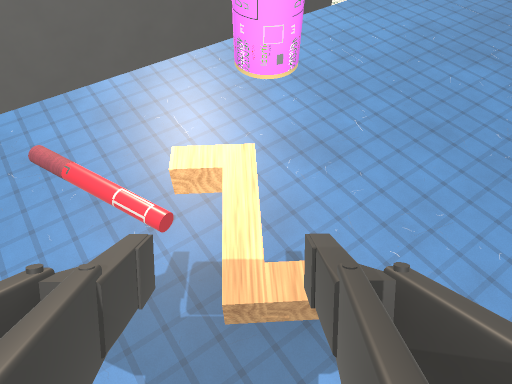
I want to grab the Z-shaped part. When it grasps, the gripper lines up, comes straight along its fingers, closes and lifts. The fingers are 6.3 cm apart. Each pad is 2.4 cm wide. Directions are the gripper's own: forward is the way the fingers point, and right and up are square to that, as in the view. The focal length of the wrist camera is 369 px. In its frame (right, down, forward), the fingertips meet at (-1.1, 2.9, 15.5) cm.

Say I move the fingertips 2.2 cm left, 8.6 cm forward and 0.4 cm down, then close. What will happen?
A finger hits the Z-shaped part on the way in.

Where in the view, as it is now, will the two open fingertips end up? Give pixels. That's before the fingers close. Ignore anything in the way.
(155, 221) and (252, 221)
